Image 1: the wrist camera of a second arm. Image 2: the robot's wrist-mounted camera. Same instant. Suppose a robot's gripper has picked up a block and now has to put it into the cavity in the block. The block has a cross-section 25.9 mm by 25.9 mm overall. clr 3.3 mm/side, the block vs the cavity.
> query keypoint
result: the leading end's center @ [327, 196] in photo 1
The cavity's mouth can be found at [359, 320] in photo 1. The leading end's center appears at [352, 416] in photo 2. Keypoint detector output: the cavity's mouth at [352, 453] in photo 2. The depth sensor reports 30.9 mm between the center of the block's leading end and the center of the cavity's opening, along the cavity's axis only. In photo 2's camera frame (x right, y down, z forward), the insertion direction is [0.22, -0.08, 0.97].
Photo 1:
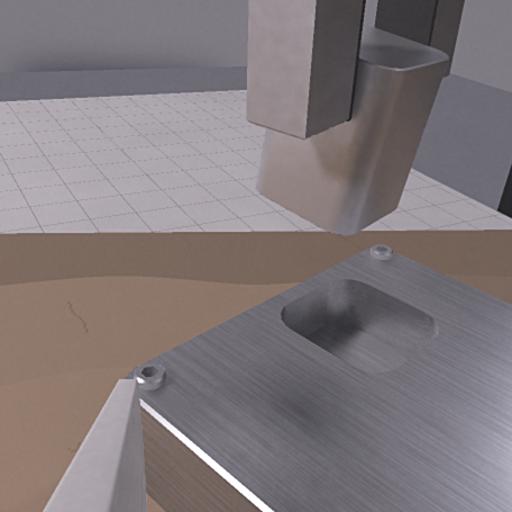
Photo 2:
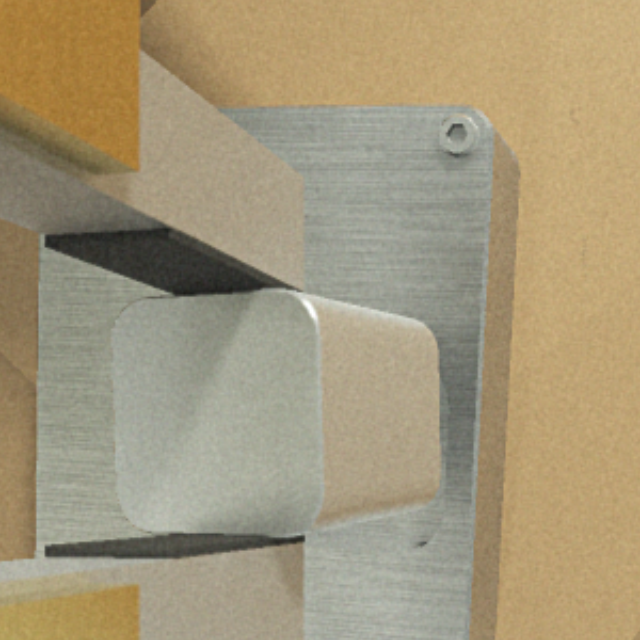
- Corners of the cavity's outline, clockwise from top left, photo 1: [266, 315], [345, 272], [450, 325], [378, 382]
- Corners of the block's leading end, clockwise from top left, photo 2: [266, 325], [438, 316], [441, 512], [271, 509]
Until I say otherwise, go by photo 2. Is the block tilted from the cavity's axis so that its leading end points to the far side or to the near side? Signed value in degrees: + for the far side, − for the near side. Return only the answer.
-6.9
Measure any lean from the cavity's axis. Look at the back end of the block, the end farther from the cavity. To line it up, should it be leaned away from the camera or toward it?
Toward it
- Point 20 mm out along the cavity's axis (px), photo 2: [308, 459]
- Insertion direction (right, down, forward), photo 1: [-0.09, 0.86, 0.50]
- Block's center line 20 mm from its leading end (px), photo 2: [277, 415]
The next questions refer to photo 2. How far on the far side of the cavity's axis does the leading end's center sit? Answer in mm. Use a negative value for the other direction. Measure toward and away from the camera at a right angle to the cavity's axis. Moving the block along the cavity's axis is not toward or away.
-11.2
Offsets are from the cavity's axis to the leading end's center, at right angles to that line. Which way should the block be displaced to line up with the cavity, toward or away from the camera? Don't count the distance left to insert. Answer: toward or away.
away
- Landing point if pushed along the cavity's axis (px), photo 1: [309, 312]
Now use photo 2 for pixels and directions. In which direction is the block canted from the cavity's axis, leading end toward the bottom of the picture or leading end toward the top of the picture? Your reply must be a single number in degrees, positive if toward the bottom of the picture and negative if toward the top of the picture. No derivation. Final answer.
+1.3
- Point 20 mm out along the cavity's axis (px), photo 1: [374, 248]
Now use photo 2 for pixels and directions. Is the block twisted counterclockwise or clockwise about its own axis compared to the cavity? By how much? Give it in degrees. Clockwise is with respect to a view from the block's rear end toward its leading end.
3.9 degrees counterclockwise
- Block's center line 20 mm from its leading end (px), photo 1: [350, 109]
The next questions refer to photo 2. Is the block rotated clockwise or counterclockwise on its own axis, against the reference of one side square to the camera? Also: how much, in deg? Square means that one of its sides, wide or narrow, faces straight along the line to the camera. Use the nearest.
1.3 degrees counterclockwise
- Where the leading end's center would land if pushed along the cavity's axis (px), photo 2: [414, 414]
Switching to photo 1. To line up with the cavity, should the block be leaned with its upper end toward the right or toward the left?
Its upper end should be leaned toward the left.
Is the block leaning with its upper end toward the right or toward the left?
Its upper end is leaning toward the right.
